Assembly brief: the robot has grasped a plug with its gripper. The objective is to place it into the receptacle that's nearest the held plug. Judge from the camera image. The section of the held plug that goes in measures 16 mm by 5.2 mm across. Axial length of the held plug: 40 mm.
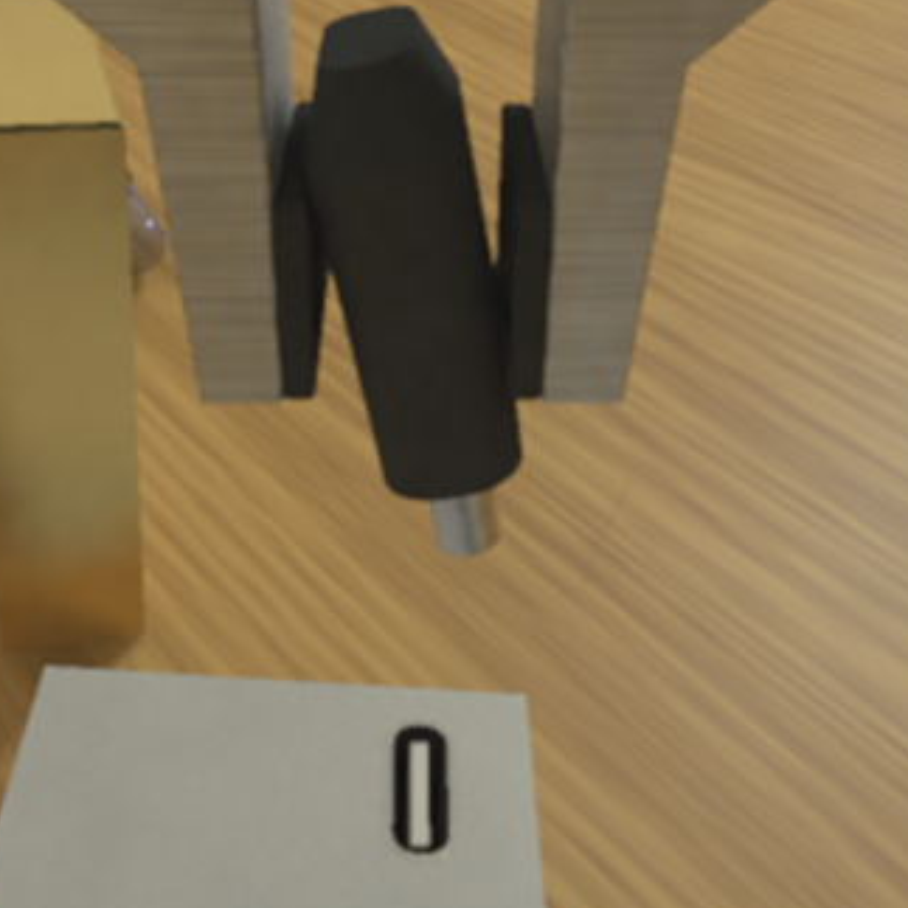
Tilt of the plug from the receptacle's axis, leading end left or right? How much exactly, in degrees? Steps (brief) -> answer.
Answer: Leading end at (467, 500)
30 mm back along its center line: (395, 165)
If it were straight, that would be at (512, 167)
The difference has a component of 116.3 px left
At about 13.91 px/mm, that's 116.3 / 13.91 = 8.4 mm
Its tail end leans asin(8.4 / 30) = 16° that way, so its leading end points right
Answer: right, 16°
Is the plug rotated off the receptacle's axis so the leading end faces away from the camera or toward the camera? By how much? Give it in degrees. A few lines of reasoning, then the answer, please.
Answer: If it were straight, the plug would be seen about 53° from end-on
It's seen about 55° from end-on
Its tail end leans 55 - 53 = 2° away from the camera, so its leading end points toward the camera
Answer: toward, 2°
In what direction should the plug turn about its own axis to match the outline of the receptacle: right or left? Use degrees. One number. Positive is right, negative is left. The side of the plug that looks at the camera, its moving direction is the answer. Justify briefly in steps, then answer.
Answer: Across its leading end, its midline runs from (437, 504) to (498, 495)
Matched to the receptacle, that would run from (437, 504) to (498, 495)
So it's rolled about 0°
Answer: 0
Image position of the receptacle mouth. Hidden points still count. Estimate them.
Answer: (420, 786)
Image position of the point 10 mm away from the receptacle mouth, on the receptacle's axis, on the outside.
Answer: (429, 715)
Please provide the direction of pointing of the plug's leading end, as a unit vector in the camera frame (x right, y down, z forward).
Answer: [0.19, 0.83, 0.53]
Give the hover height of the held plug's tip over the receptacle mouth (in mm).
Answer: 36.1 mm
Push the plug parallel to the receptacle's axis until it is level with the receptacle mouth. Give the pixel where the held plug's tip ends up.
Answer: (429, 788)
